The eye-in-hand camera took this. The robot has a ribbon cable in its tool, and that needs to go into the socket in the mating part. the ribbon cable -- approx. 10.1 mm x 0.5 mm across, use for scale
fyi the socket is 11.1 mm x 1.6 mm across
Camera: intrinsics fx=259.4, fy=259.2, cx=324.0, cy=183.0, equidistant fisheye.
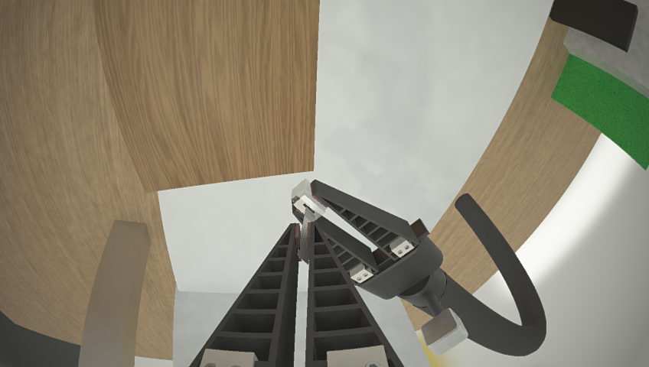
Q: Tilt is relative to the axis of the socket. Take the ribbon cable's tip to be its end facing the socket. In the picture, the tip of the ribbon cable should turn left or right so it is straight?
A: left
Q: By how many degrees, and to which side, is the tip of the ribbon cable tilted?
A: 6° to the right
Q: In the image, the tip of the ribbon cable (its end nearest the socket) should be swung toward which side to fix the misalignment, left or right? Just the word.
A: left
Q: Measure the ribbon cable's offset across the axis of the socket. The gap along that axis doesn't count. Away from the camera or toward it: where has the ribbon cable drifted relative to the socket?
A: Toward it
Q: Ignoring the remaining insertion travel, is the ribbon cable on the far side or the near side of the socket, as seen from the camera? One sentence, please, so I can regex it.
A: It is on the near side.
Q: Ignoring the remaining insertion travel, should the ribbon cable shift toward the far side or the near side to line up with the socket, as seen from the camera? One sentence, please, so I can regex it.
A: It should shift toward the far side.
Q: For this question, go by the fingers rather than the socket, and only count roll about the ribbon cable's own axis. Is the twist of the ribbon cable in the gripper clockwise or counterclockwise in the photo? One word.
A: counterclockwise
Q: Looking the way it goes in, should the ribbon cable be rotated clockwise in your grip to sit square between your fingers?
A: Yes
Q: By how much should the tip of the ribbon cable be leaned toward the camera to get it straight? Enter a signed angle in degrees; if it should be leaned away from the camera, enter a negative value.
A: -6°
